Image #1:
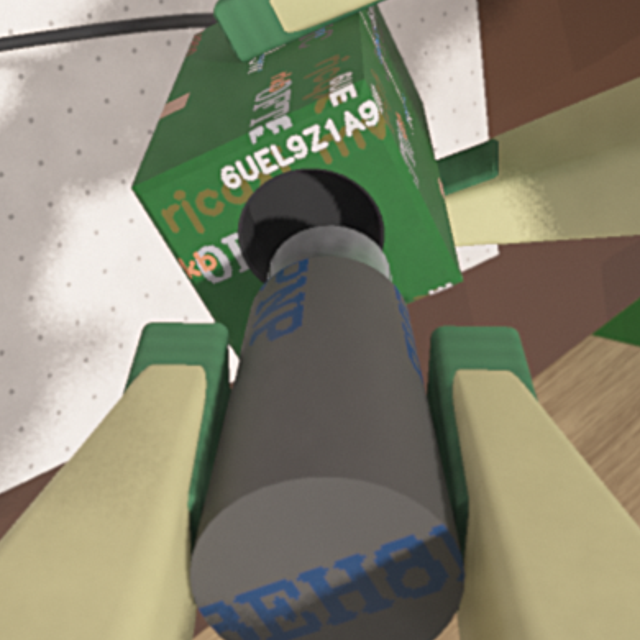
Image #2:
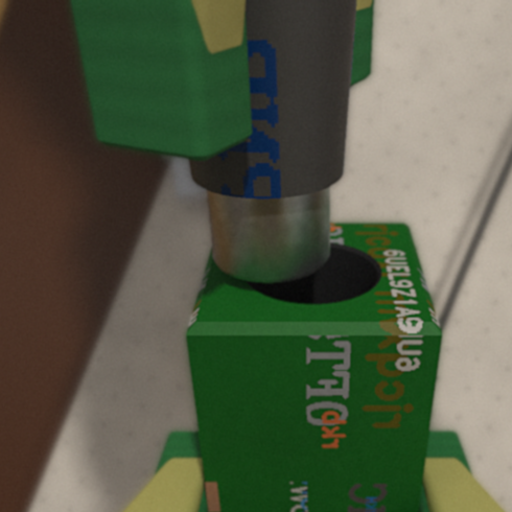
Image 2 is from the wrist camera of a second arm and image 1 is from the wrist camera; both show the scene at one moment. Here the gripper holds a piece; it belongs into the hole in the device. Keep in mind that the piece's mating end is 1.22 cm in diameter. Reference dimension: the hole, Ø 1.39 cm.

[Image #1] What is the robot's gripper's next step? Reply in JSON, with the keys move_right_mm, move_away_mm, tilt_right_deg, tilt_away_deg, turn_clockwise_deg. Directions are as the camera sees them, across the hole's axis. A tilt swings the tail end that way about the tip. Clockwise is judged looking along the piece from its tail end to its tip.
{"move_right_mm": -1.9, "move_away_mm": -3.8, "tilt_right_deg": 0, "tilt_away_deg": 0, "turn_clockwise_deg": 0}
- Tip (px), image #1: (329, 277)
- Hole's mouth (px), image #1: (311, 235)
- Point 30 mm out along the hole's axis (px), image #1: (303, 422)
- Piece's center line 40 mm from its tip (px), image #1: (326, 582)
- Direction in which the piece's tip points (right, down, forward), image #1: [0.03, -0.49, 0.87]
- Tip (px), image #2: (271, 256)
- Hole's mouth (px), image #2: (312, 270)
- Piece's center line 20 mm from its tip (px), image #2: (262, 44)
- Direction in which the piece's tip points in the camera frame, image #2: [0.00, 0.81, 0.58]
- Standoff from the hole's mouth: 1.5 mm
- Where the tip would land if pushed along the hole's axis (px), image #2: (272, 269)
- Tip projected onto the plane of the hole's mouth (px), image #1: (329, 270)
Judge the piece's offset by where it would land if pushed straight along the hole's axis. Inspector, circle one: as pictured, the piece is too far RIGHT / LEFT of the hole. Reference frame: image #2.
Left
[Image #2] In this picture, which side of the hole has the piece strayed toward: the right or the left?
It has strayed toward the left.
